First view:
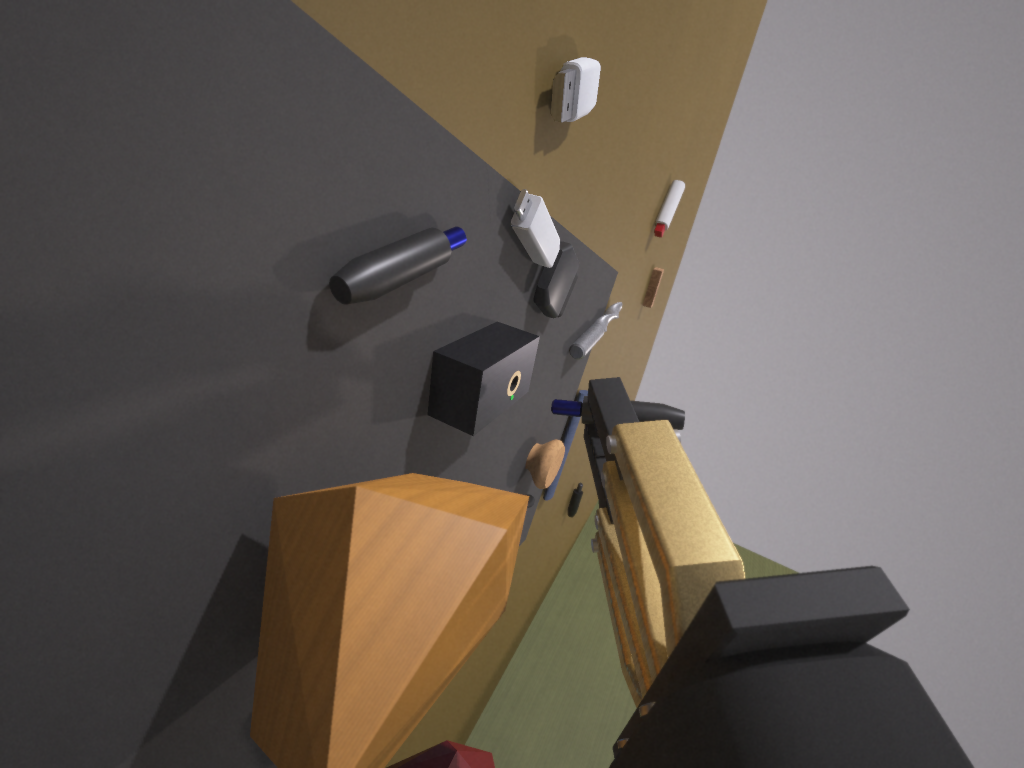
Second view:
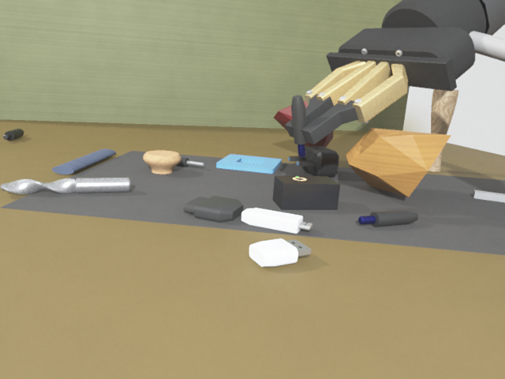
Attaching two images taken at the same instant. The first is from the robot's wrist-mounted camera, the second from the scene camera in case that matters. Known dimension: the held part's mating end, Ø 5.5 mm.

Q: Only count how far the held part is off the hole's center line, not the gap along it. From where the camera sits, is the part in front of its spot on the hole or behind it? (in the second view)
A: behind
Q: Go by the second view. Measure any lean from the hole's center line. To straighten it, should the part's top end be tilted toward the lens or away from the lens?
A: Away from the lens, 15 degrees.
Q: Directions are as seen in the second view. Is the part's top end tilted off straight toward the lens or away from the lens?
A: Toward the lens, 15 degrees.
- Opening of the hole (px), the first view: (514, 383)
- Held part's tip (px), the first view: (552, 406)
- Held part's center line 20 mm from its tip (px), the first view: (609, 412)
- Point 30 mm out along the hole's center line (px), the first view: (589, 413)
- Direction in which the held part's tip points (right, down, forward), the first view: [-0.97, -0.09, 0.24]
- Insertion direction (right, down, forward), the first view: [-0.87, -0.35, 0.35]
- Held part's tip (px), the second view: (302, 156)
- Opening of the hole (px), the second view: (299, 179)
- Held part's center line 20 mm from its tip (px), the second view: (300, 130)
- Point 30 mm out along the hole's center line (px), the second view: (303, 138)
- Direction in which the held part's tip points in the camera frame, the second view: [0.13, 0.88, 0.45]
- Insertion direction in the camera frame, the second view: [-0.06, 0.97, 0.24]
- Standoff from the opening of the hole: 16.6 mm
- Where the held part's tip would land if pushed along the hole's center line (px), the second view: (300, 178)
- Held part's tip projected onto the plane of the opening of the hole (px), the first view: (511, 390)
